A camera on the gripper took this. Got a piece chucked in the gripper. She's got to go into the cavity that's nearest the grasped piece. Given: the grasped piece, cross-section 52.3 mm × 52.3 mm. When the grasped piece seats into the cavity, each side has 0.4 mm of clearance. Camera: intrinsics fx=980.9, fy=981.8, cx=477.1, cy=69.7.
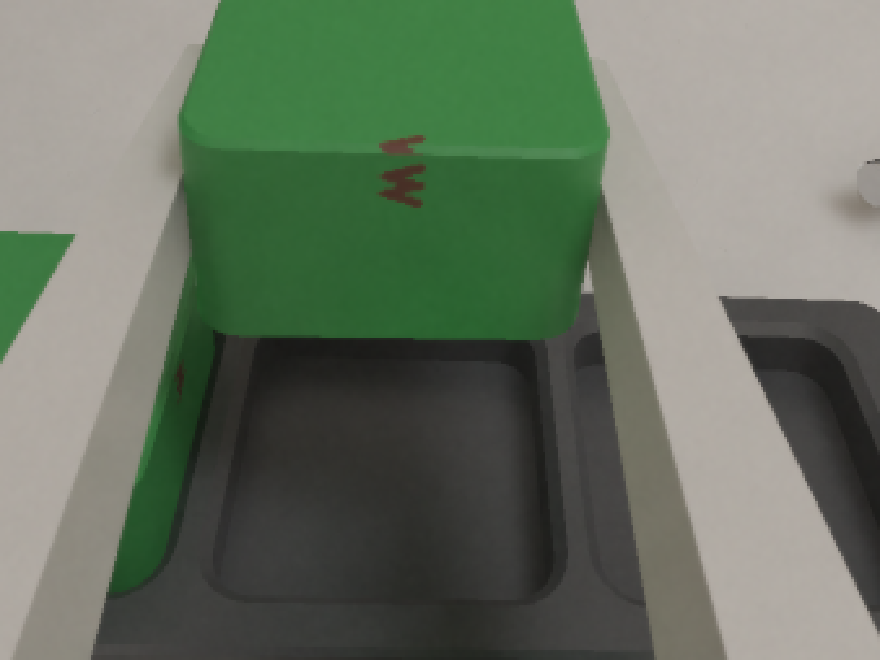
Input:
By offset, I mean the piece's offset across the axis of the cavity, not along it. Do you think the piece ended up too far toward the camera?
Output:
No
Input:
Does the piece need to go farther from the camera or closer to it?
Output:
Closer to the camera, by 9.7 mm.
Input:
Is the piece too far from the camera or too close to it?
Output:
Too far from the camera, by 9.7 mm.
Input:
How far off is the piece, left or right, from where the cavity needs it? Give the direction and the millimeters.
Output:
1.0 mm left
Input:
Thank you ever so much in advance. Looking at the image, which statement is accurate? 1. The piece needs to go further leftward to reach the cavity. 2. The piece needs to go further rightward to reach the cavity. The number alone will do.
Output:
2
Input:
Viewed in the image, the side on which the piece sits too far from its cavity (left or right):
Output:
Left
